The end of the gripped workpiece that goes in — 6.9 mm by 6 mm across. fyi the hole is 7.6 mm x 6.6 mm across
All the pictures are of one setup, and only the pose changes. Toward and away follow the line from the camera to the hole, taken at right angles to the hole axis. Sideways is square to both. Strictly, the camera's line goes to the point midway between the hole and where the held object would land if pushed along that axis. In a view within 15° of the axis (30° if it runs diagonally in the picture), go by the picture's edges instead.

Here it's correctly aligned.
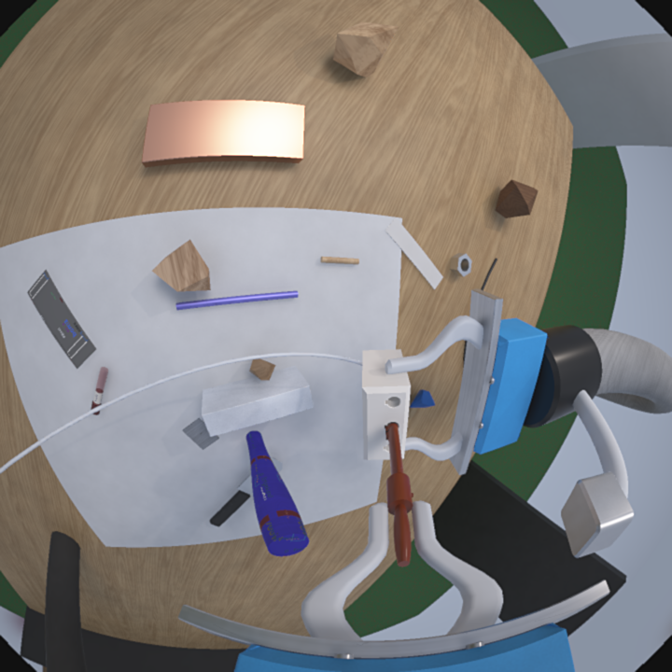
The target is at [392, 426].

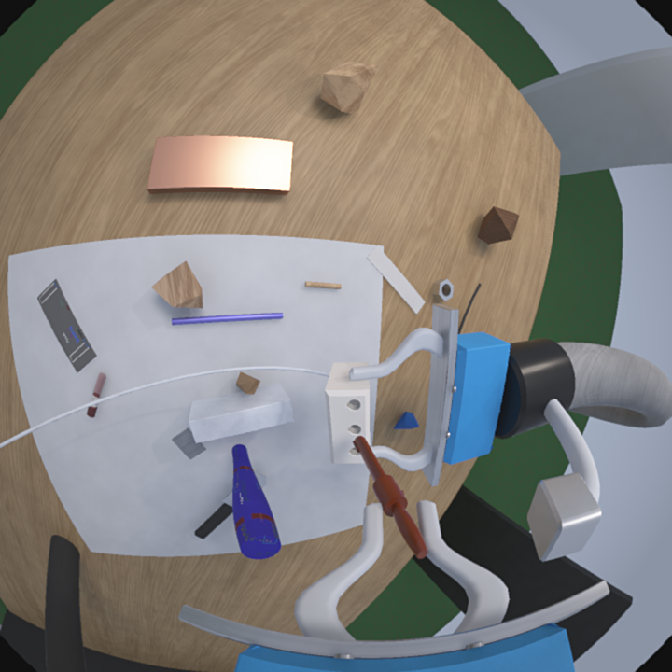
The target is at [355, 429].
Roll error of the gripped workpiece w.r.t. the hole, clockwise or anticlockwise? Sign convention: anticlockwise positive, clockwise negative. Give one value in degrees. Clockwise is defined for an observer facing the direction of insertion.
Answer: 7.5

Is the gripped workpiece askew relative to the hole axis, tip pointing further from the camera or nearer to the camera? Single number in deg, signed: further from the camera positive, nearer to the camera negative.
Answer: 2.4
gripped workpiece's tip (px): [359, 439]
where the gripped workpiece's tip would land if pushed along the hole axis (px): [359, 430]
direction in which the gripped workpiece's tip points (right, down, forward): [-0.21, -0.22, 0.95]

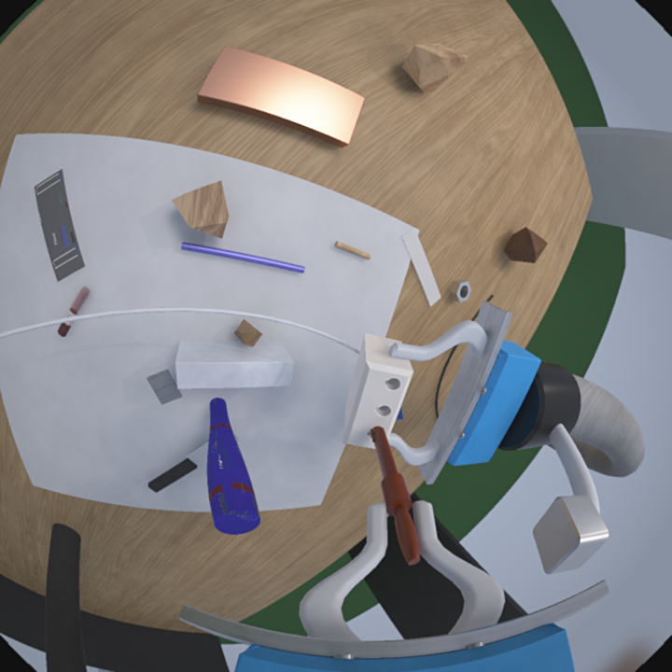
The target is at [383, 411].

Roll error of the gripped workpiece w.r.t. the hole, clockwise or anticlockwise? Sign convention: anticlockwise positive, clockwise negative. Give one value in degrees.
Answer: 6.4

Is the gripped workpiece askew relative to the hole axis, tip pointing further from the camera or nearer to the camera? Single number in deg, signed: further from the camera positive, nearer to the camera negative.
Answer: -2.5
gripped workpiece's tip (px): [377, 429]
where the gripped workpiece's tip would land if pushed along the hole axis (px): [377, 429]
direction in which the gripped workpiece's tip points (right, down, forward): [-0.06, -0.34, 0.94]

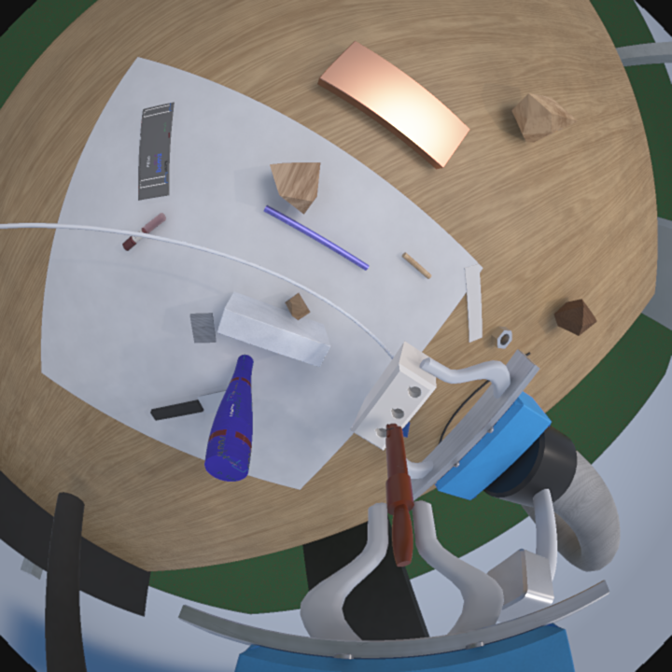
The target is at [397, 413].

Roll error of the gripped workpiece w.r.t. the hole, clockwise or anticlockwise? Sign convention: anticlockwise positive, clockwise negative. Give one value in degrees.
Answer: 0.7

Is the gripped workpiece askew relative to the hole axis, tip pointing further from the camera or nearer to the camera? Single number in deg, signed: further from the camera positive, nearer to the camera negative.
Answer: -5.9
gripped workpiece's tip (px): [392, 427]
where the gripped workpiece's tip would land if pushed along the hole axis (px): [394, 419]
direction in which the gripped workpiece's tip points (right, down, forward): [0.09, -0.38, 0.92]

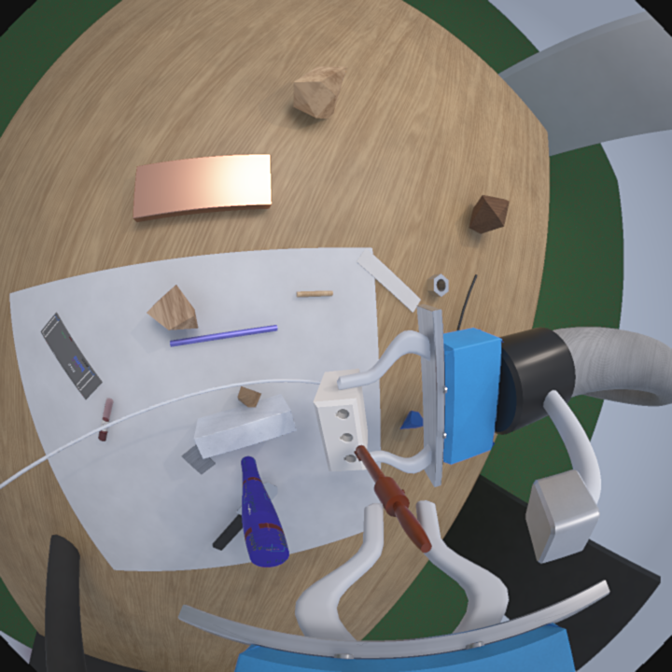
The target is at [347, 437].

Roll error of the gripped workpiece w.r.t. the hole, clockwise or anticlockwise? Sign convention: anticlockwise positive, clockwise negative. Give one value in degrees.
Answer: 13.1

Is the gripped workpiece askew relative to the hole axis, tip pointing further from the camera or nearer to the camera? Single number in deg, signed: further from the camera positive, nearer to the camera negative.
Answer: 11.0
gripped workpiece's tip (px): [360, 449]
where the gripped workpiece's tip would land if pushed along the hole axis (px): [361, 439]
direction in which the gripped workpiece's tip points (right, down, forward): [-0.21, -0.10, 0.97]

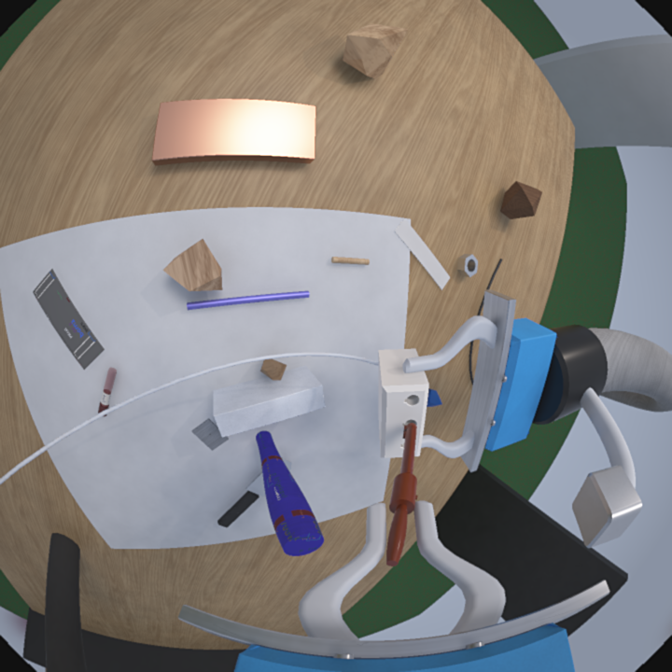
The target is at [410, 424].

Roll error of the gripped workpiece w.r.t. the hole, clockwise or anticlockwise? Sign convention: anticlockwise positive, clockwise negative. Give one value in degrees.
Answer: -5.8
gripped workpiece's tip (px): [411, 426]
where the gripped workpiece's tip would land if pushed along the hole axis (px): [410, 422]
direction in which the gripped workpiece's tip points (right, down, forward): [0.27, -0.38, 0.88]

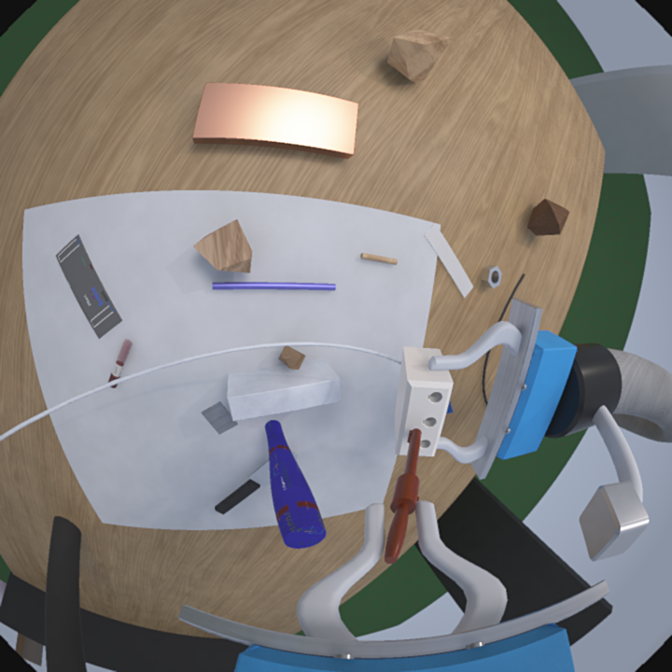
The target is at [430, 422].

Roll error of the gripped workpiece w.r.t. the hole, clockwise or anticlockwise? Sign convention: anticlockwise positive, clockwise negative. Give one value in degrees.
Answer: -5.7

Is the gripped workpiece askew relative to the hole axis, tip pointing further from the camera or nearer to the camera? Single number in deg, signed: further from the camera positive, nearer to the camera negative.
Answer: 4.7
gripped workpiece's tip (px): [416, 432]
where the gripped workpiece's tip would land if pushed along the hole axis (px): [415, 428]
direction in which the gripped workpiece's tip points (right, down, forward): [0.33, -0.30, 0.90]

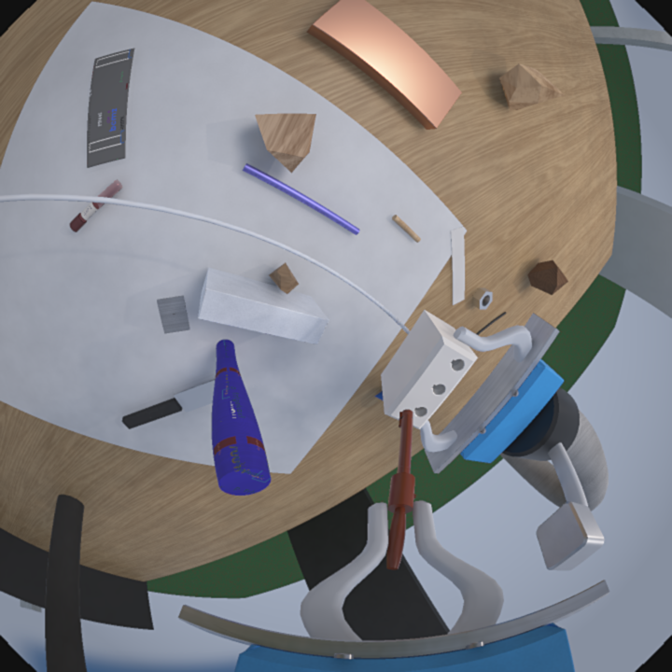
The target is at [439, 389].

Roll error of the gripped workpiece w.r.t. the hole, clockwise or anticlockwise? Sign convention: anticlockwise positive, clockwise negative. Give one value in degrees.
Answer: 31.5

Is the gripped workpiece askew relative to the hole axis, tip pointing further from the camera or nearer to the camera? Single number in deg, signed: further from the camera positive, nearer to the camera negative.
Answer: -10.0
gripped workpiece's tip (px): [407, 412]
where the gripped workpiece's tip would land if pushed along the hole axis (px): [405, 405]
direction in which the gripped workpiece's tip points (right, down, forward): [0.21, -0.57, 0.79]
